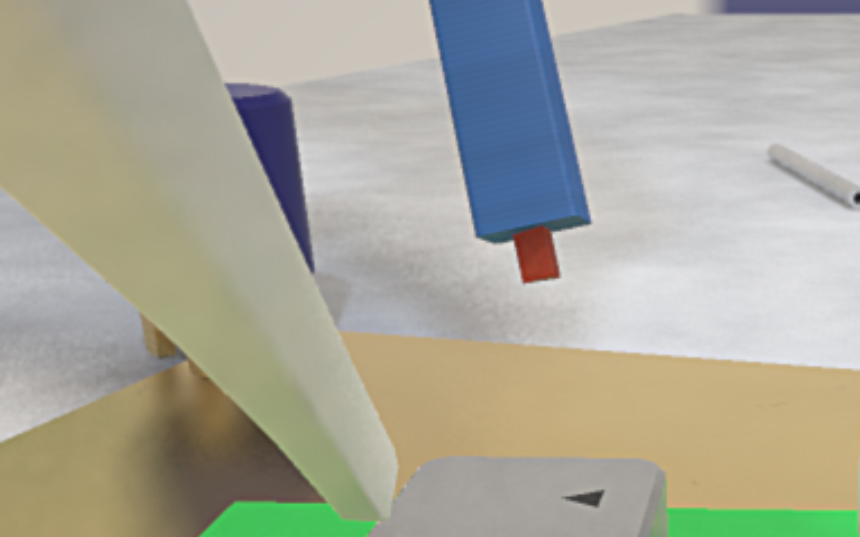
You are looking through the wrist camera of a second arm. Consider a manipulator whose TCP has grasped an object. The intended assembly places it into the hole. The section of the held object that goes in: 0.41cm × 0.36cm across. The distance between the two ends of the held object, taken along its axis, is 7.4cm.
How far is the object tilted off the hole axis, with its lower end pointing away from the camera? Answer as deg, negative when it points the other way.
-19.1
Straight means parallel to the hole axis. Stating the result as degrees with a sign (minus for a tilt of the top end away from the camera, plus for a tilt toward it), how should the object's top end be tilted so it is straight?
+19.1°
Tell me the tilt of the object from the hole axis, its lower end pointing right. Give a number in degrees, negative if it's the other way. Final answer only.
8.3
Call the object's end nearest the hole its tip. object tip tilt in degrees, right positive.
8.3
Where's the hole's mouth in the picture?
(587, 498)
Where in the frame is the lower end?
(545, 279)
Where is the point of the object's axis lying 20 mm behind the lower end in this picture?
(503, 77)
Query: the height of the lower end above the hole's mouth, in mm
23.6 mm
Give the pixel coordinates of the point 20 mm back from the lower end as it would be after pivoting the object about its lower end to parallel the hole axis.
(531, 68)
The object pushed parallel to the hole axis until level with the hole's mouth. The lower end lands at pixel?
(560, 497)
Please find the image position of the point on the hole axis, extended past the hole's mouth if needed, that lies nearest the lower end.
(575, 279)
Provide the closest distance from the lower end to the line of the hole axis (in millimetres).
3.0 mm
